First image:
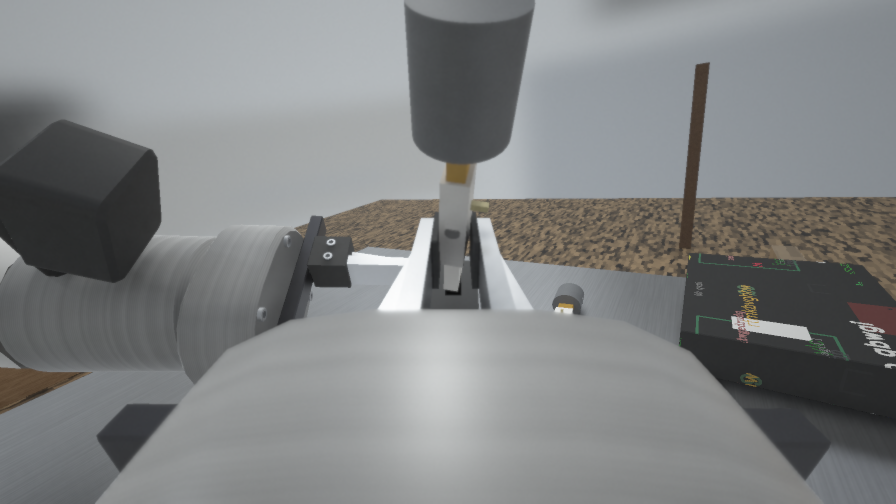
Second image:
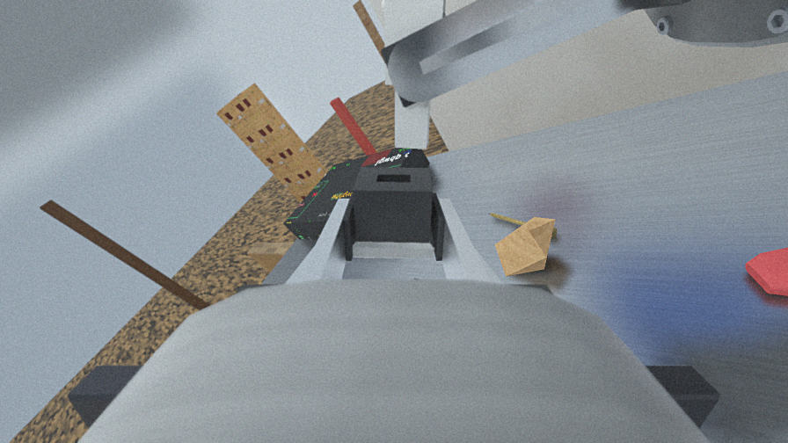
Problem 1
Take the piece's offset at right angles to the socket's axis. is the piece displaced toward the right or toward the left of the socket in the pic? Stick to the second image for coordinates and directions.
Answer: toward the right

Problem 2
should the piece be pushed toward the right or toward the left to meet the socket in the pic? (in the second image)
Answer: toward the left

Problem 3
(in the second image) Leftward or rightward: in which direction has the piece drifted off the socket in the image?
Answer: Rightward

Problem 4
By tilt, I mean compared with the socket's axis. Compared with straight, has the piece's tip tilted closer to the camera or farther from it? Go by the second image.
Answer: Closer to the camera.

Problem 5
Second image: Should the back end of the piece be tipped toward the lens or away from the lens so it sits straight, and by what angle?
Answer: Toward the lens, 2.3°

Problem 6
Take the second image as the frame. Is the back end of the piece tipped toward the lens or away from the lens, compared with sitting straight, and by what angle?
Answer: Away from the lens, 2.3°
